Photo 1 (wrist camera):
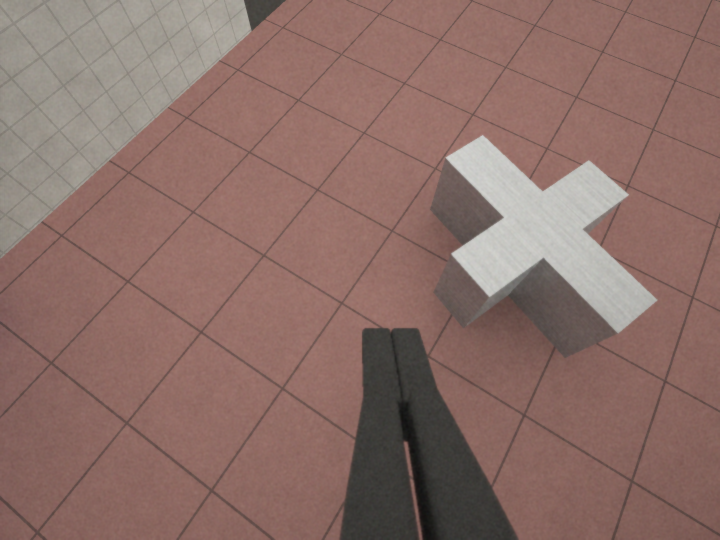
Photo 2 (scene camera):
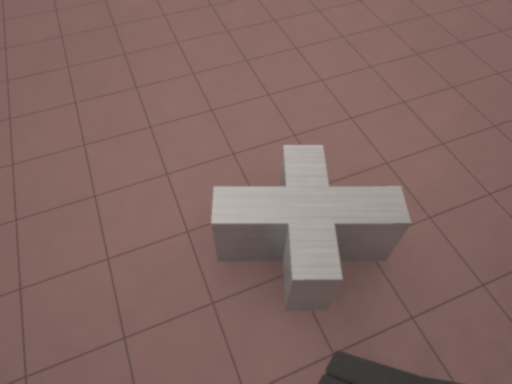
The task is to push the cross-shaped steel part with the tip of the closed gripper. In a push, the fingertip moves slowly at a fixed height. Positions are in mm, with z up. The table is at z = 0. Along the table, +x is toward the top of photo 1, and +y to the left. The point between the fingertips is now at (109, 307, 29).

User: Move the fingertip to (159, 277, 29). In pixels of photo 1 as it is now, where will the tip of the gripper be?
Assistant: (469, 205)

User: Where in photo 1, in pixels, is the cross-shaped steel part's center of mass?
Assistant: (524, 247)

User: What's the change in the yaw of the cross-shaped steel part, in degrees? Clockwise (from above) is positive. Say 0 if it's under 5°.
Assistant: 34
